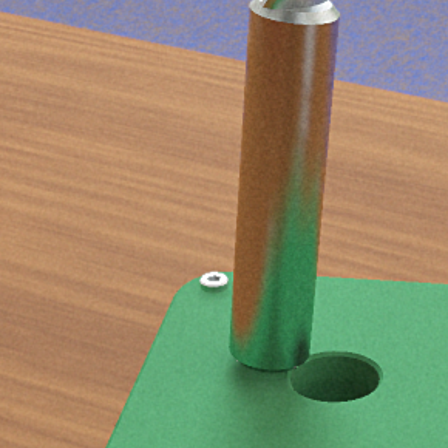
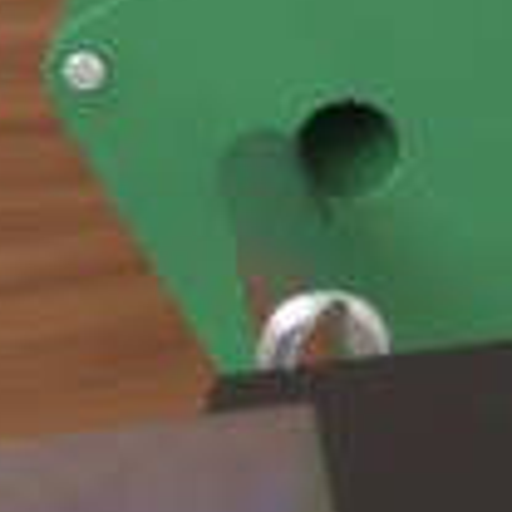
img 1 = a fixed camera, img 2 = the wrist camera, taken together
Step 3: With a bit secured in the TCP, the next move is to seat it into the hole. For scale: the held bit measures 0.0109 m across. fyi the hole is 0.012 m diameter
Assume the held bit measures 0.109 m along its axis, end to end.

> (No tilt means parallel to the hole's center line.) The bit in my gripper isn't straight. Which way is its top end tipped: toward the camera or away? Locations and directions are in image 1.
Away from the camera.
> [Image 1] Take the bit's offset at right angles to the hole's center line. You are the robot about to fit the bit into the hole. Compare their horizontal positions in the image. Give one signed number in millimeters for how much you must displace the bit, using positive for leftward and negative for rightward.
-9 mm
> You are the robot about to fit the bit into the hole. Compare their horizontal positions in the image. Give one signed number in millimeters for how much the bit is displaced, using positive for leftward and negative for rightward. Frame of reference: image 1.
+9 mm
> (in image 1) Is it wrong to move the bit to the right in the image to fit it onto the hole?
No
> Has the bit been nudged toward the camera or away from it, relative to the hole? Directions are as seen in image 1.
Away from it
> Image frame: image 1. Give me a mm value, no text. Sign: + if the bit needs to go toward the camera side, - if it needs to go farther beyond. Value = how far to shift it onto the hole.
4
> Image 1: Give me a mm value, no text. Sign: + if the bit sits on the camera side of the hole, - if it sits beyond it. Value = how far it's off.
-4
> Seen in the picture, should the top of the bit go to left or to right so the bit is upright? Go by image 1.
left
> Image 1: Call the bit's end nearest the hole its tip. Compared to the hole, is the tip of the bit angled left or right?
Left.
